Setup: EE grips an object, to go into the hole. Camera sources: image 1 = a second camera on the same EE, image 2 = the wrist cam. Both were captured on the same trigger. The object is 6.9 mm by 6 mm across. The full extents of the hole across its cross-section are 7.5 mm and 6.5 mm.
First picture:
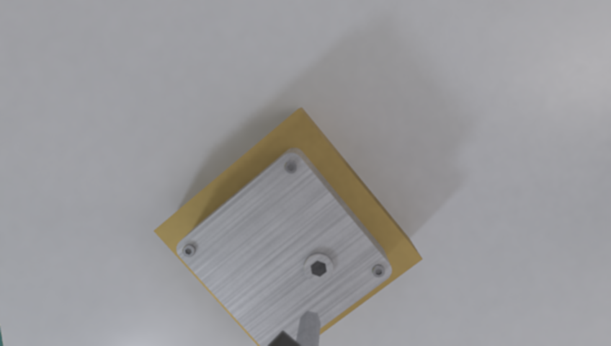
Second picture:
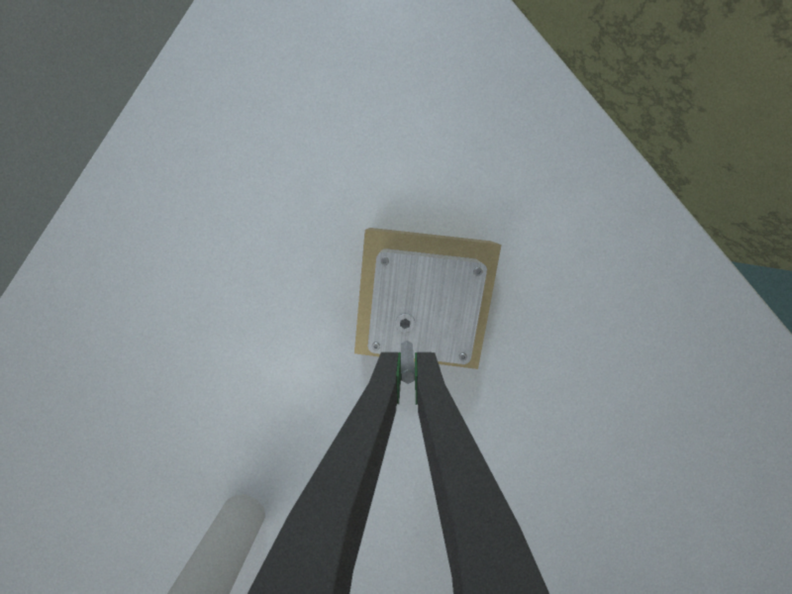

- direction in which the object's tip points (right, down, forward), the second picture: [0.04, -0.20, 0.98]
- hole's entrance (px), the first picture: (318, 268)
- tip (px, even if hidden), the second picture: (406, 346)
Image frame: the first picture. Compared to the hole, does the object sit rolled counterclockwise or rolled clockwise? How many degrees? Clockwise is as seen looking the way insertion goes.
7.5° counterclockwise
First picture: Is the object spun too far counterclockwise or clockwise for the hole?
Counterclockwise
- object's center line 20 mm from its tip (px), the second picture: (407, 361)
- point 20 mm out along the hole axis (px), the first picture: (318, 289)
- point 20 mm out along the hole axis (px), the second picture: (404, 334)
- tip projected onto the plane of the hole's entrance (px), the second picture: (407, 321)
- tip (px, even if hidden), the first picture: (310, 319)
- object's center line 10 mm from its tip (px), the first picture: (308, 336)
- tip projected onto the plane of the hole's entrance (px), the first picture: (313, 269)
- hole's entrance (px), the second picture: (405, 323)
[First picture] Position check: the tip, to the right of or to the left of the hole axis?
left
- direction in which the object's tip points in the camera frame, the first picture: [0.09, -0.19, 0.98]
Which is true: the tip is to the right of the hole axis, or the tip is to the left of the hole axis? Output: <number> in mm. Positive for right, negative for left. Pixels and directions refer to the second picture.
1.4
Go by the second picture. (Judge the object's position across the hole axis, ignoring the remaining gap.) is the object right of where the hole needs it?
yes
